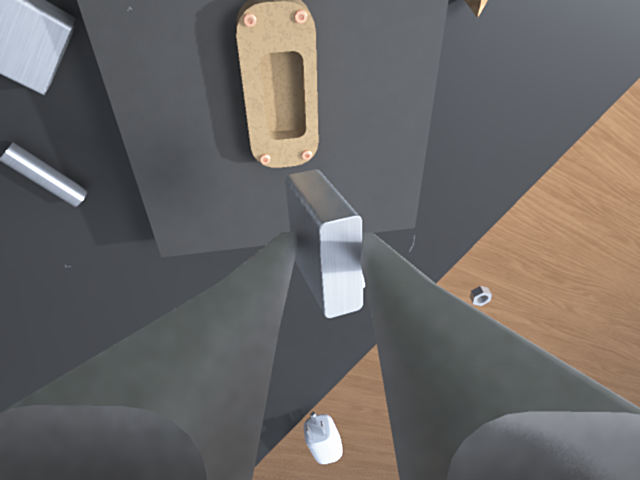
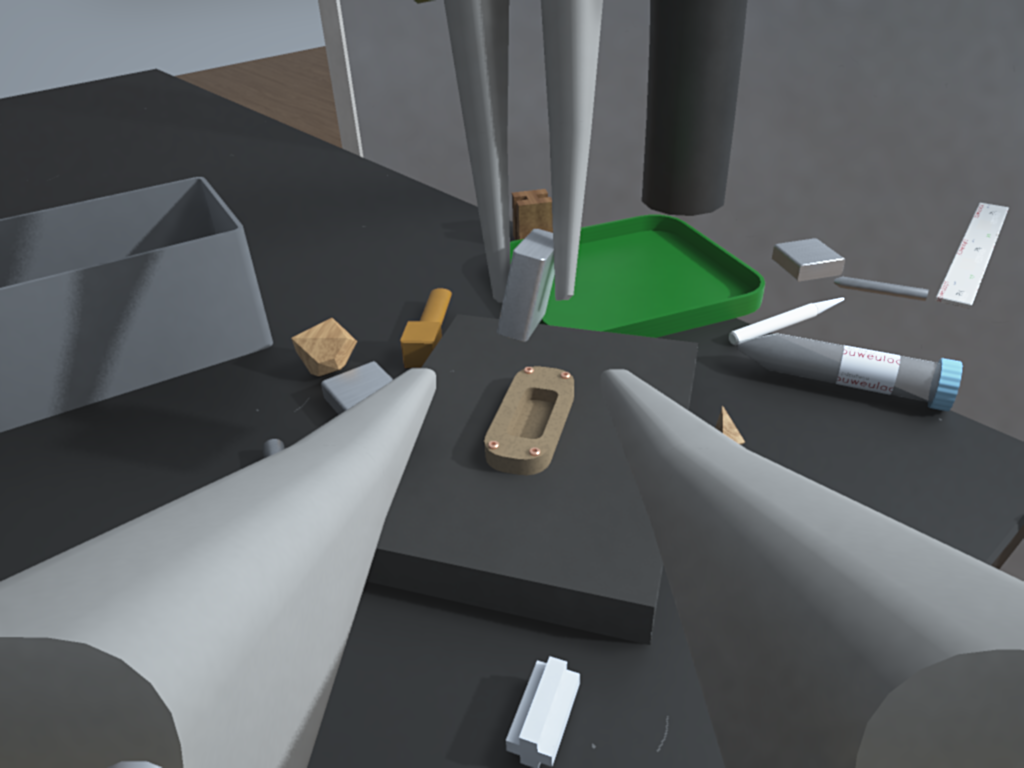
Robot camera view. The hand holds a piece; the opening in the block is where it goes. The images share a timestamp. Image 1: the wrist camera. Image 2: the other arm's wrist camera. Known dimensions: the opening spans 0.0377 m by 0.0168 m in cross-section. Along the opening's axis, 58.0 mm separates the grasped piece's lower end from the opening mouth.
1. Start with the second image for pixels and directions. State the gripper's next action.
Tilt the piece's tail end 13 degrees left and 6 degrees closer to the camera, pivoting on its leading end. Shift the piece 3.9 mm right and 15.7 mm farther from the camera. Then guide it straight in.
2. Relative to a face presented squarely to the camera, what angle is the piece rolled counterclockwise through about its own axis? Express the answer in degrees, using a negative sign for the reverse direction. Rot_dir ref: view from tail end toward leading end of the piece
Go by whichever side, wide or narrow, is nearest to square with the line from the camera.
-10
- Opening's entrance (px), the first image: [284, 98]
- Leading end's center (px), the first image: [306, 216]
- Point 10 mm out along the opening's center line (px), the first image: [287, 109]
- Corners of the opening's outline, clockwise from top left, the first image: [259, 53], [303, 50], [306, 137], [268, 140]
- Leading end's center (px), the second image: [521, 322]
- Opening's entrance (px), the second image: [533, 412]
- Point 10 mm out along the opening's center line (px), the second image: [532, 394]
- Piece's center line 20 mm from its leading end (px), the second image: [532, 276]
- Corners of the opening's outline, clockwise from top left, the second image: [526, 386], [560, 391], [540, 440], [504, 434]
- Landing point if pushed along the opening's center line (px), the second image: [525, 433]
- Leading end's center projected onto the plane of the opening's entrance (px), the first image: [288, 133]
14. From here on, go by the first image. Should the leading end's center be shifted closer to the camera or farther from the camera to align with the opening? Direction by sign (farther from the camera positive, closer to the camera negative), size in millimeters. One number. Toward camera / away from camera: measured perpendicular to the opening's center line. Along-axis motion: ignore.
-16.1
